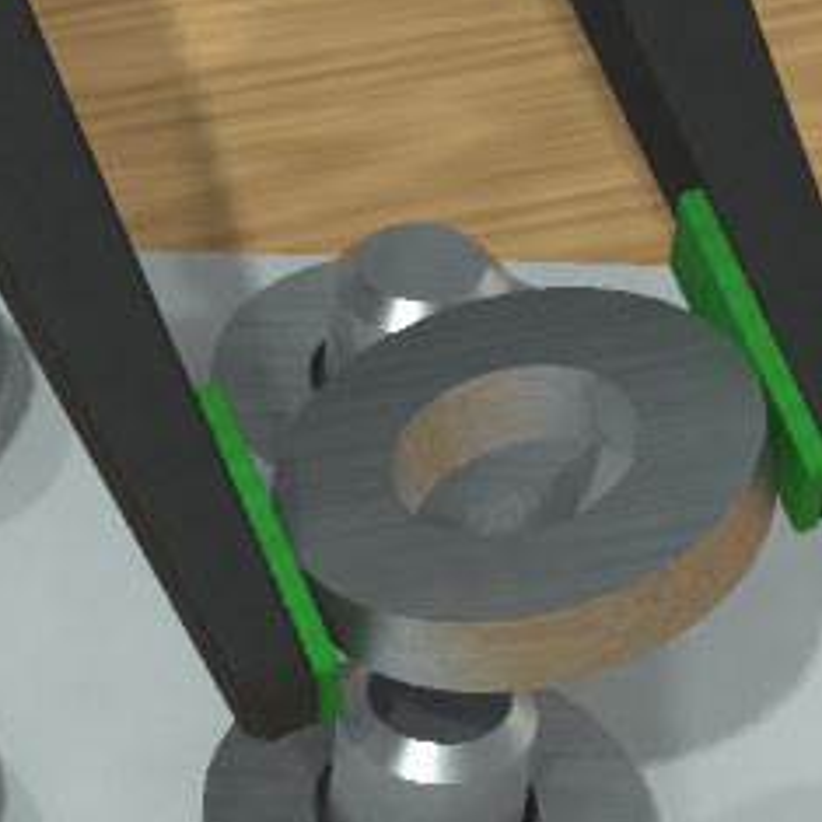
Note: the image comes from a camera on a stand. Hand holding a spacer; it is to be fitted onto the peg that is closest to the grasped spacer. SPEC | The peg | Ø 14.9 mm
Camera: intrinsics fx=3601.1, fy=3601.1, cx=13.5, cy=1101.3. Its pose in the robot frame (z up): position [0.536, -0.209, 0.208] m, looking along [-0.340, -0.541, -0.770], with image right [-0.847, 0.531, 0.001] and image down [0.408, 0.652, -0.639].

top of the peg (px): (439, 693)
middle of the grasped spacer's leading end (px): (530, 521)
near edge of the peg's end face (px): (432, 743)
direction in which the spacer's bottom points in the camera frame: [0.27, 0.62, 0.73]
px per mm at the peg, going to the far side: 9.3
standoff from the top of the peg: 17.7 mm
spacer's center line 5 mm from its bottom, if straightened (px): (538, 466)
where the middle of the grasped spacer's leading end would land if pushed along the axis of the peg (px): (503, 703)

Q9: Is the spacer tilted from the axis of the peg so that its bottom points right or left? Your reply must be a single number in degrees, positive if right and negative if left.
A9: 15

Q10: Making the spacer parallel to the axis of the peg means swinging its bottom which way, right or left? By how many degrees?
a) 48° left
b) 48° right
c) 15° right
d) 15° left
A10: d

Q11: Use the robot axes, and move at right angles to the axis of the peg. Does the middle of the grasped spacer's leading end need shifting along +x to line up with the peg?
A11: yes

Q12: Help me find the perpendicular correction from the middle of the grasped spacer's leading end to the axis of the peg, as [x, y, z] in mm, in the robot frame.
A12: [3.3, -3.4, 0.0]

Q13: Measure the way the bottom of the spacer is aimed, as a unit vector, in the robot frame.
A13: [-0.22, 0.15, -0.96]

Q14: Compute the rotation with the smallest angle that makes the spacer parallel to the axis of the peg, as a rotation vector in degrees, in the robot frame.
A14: [-9, -13, 0]
